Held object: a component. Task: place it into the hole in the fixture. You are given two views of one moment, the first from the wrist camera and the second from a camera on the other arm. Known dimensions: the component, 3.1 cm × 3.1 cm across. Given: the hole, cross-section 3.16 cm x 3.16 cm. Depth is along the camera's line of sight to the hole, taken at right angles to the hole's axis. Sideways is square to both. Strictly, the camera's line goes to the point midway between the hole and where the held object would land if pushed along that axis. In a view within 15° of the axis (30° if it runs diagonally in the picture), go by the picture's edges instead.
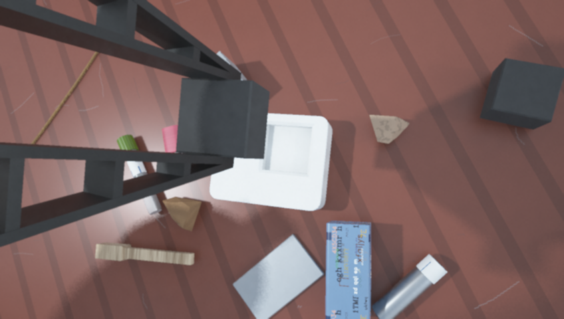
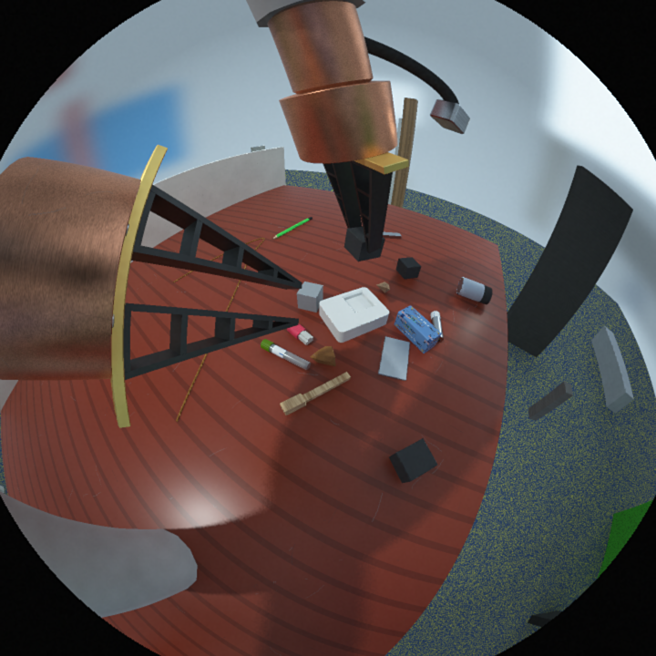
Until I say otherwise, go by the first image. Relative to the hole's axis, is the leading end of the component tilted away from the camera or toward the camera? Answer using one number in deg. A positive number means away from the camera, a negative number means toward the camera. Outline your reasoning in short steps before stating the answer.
If it were straight, the component would be seen about 25° from end-on
It's seen about 22° from end-on
Its back end leans 25 - 22 = 3° toward the camera, so its leading end points away from the camera
So: 3
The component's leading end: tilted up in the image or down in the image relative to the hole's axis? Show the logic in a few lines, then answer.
Leading end at [235, 123]
20 mm back along its center line: [218, 118]
If it were straight, that would be at [217, 114]
The difference has a component of 3.5 px down in the image
At about 2.39 px/mm, that's 3.5 / 2.39 = 1.5 mm
Its back end leans asin(1.5 / 20) = 4° that way, so its leading end points up in the image
So: Up
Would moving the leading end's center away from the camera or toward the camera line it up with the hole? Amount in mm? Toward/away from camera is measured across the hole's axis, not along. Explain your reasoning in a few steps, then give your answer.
The first image: leading end at [235, 123], hole at [286, 148]
The second image: leading end at [361, 252], hole at [359, 300]
Let g be the gap along the axis, d the offset away from the first image's camera, and s the offset downward in the first image
s ≈ 0.3 mm
In the first image it looks 26.4 mm out along the axis: 0.28 g + 0.96 d = 26.4
In the second image it looks 56.5 mm out along the axis: 0.75 g - 0.2 d - 0.63 s = 56.5
Solving: g = 76.9 mm, d = 5.1 mm
So: 5.1 mm toward
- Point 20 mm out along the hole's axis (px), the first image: [278, 144]
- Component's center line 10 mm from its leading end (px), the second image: [363, 245]
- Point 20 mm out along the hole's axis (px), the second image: [360, 289]
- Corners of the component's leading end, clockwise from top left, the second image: [344, 247], [365, 244], [379, 257], [358, 261]
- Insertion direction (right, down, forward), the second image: [-0.02, 0.66, 0.75]
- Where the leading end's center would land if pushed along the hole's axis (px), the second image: [355, 301]
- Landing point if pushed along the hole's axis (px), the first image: [279, 145]
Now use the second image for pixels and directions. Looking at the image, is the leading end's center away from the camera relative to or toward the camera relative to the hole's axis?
Toward
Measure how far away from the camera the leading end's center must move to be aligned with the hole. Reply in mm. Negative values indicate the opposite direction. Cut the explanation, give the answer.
1.8
